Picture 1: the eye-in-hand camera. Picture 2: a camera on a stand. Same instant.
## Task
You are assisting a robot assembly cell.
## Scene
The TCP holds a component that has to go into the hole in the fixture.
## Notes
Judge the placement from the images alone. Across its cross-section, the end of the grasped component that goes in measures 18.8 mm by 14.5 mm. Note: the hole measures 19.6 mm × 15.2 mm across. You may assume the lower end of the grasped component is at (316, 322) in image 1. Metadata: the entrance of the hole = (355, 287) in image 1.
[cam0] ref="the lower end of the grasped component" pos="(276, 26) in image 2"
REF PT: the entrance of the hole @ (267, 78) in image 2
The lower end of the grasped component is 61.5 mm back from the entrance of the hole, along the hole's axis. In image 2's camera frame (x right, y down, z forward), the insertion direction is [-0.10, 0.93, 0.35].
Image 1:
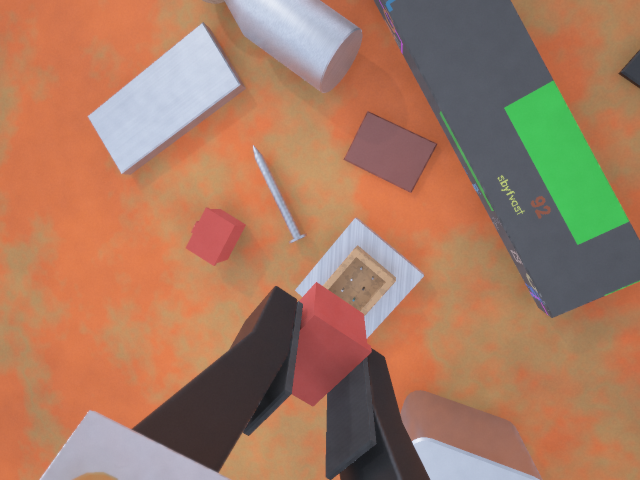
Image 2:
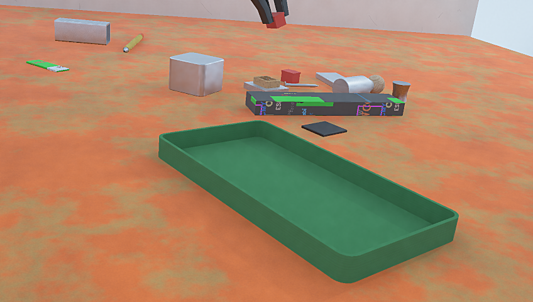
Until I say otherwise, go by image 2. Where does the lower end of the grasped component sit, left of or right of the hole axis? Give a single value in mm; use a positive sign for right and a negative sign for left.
5

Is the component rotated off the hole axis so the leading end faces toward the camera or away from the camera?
Away

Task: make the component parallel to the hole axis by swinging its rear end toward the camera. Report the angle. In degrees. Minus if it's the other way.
-6

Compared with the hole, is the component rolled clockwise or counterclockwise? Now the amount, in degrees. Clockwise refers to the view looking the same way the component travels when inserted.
0°

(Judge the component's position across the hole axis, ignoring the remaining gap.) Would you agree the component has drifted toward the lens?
No

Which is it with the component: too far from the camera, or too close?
Too far from the camera, 2 mm.
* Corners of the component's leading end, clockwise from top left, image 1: (316, 281), (363, 313), (316, 360), (270, 331)
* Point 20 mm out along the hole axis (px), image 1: (348, 299)
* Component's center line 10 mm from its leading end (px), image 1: (314, 349)
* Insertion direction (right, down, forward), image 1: [0.20, -0.10, 0.98]
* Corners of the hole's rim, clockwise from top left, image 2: (257, 76), (266, 76), (277, 79), (267, 80)
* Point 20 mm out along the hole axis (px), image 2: (268, 61)
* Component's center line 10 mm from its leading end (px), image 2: (274, 18)
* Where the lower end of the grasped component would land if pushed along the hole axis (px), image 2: (271, 78)
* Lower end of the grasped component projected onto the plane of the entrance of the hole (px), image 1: (348, 276)
